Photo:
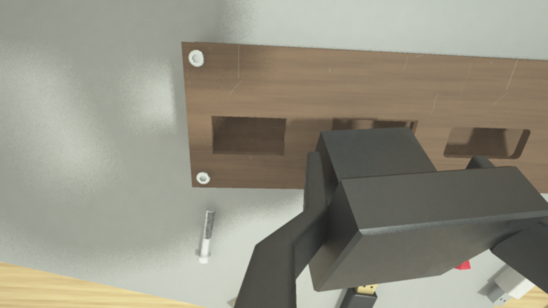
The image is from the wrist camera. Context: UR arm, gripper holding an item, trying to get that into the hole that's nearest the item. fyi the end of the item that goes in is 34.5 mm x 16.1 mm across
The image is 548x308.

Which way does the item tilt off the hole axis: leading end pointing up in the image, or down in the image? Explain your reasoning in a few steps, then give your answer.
Leading end at x=358, y=141
30 mm back along its center line: x=388, y=209
If it were straight, that would be at x=393, y=176
The difference has a component of 40.3 px down in the image
At about 2.88 px/mm, that's 40.3 / 2.88 = 14.0 mm
Its rear end leans asin(14.0 / 30) = 28° that way, so its leading end points up in the image
So: up

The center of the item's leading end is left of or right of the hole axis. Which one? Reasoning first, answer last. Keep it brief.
Leading end at x=358, y=141, hole at x=371, y=140
Gap along the axis ≈ 11.3 mm
Pushed straight in, it lands at x=349, y=132
Its miss has a component of 23.4 px left
Scale that way ≈ 2.27 px/mm
Offset = 23.4 / 2.27 = 10.3 mm
So: left

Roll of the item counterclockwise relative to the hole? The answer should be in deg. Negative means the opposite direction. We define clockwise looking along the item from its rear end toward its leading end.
1

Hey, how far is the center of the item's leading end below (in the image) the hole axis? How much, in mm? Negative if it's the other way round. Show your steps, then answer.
Leading end at x=358, y=141, hole at x=371, y=140
Gap along the axis ≈ 11.3 mm
Pushed straight in, it lands at x=349, y=132
Its miss has a component of 8.0 px up in the image
Scale that way ≈ 2.21 px/mm
Offset = 8.0 / 2.21 = 3.6 mm
So: -3.6

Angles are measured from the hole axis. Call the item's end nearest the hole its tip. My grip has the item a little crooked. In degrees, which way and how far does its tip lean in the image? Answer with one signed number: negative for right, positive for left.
5°

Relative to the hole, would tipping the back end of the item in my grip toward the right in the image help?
No

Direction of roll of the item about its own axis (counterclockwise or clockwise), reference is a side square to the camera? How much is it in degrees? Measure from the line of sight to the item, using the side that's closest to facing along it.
33 degrees clockwise
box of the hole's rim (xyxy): [328, 119, 415, 159]
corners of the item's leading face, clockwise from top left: x=322, y=130, x=403, y=127, x=388, y=150, x=315, y=154
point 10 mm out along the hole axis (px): x=380, y=148
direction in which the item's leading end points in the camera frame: [-0.14, -0.77, 0.62]
